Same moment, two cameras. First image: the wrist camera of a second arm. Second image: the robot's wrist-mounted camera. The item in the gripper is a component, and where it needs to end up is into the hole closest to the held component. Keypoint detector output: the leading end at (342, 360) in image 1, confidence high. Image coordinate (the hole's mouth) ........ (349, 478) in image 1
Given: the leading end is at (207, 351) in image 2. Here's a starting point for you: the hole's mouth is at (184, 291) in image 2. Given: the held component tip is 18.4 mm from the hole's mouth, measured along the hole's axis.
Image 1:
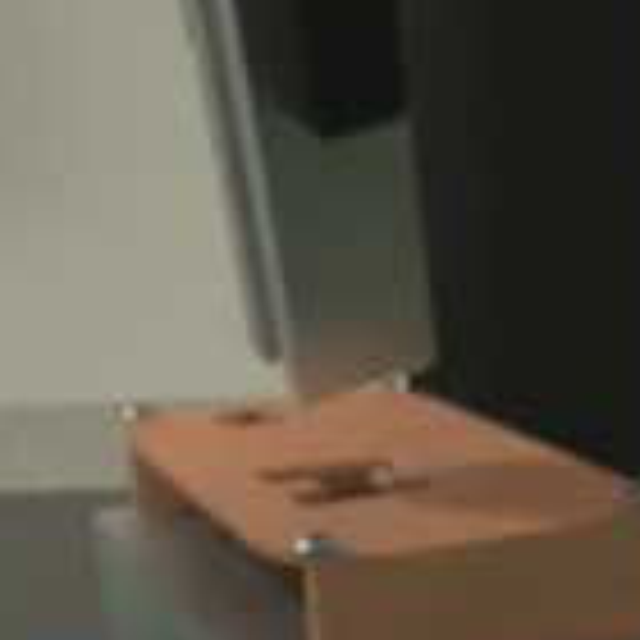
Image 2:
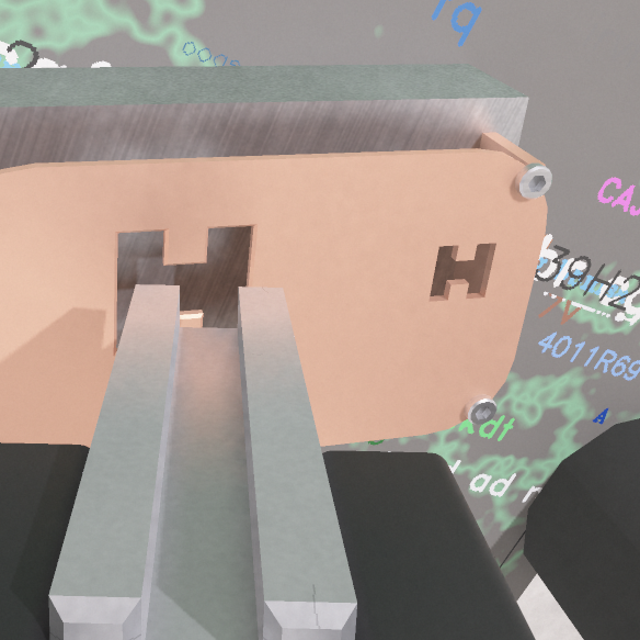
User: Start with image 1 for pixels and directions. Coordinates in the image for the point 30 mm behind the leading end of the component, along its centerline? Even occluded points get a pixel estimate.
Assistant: (312, 166)
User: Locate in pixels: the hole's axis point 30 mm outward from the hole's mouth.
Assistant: (339, 282)
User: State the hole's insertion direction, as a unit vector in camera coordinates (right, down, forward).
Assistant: [0.03, 0.93, 0.37]
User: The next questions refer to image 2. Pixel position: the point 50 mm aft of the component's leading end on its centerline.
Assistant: (203, 557)
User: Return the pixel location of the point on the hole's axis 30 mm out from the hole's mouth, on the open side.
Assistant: (228, 399)
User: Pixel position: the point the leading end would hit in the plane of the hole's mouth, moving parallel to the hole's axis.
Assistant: (183, 290)
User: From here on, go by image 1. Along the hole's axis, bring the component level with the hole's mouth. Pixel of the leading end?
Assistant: (348, 479)
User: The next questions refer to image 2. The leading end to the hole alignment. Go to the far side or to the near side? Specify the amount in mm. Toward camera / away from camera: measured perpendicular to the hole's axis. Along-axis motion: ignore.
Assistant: far side, 0.3 mm
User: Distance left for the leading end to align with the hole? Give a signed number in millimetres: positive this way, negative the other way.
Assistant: -0.2
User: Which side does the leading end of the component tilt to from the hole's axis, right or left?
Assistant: right
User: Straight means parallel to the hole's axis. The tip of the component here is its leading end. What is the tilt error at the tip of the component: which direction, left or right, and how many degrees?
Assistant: Right, 9°
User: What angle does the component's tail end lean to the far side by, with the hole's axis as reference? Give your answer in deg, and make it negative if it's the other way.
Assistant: -16
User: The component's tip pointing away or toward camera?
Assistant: away
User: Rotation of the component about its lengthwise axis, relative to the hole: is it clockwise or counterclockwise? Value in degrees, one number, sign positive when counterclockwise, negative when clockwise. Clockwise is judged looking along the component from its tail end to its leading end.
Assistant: 1
